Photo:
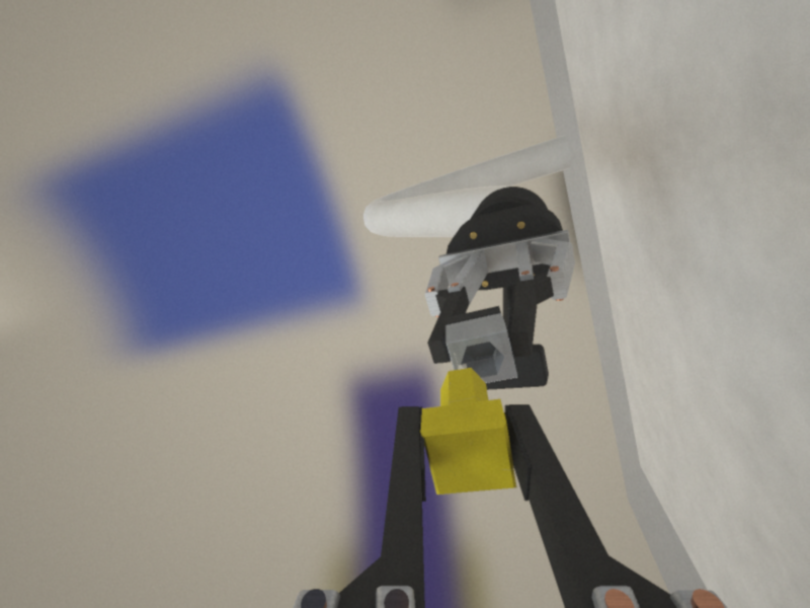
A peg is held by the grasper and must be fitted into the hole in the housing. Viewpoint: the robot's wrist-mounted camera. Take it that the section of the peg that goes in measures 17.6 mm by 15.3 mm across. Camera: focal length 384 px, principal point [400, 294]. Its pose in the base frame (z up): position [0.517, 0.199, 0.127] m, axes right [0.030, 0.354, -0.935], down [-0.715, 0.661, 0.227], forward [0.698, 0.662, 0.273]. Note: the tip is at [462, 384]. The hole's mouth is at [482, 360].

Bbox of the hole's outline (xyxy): [461, 342, 503, 378]
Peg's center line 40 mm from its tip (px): [469, 461]
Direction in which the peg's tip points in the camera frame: [0.10, -0.36, 0.93]
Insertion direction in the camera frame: [0.11, -0.36, 0.93]
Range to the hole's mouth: 16.6 cm
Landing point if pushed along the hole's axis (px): [461, 367]
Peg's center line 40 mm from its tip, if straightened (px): [467, 462]
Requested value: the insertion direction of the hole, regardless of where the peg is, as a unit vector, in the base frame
[0.91, 0.41, 0.07]
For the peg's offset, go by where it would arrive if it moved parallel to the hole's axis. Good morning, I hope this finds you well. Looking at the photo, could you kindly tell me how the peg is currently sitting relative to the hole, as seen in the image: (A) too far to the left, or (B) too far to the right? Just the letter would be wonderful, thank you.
A
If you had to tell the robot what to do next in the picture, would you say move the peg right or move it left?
I'd say move it right.
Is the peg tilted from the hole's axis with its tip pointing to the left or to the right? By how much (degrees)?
Left, 0.9°
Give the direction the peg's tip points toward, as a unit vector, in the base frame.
[0.91, 0.41, 0.08]
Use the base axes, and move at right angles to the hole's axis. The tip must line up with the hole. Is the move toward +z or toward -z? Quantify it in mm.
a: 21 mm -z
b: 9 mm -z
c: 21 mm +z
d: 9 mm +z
b
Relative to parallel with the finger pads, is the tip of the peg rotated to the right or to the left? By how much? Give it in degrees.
Right, 3.9°
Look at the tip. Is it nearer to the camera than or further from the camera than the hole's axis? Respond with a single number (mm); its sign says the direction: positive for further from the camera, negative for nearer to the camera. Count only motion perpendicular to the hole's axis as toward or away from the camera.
3
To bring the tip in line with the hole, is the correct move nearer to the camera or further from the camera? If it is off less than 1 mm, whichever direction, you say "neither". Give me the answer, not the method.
Nearer
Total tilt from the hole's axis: 0.9°
